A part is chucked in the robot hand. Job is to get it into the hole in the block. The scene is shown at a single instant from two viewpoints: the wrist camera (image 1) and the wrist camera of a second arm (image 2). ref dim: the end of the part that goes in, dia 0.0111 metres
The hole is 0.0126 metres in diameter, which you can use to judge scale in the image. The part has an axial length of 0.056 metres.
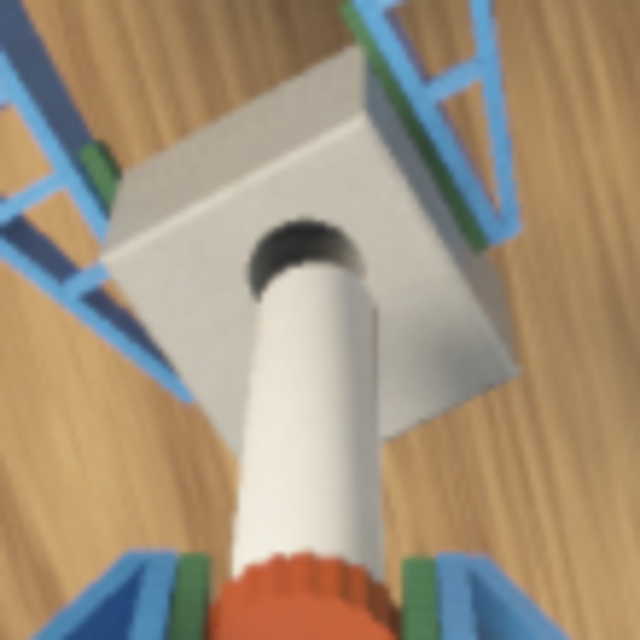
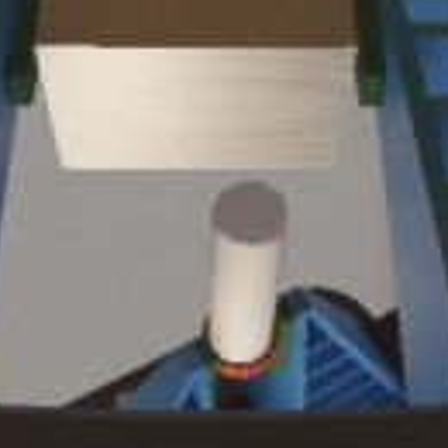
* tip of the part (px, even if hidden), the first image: (317, 314)
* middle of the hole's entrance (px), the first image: (306, 273)
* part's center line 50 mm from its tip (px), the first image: (305, 626)
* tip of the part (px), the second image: (251, 212)
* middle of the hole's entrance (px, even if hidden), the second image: (217, 86)
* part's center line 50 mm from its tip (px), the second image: (240, 332)
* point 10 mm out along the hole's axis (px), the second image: (217, 127)
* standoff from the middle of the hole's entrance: 24.9 mm
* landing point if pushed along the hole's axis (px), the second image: (255, 122)
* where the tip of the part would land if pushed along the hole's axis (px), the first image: (319, 213)
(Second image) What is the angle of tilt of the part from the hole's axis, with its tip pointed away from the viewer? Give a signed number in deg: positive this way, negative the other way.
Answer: -0.4
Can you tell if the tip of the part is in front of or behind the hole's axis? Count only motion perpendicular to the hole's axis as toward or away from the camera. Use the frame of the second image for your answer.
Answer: in front
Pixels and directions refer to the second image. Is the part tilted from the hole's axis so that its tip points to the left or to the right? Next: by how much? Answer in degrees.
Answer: right, 0.9°
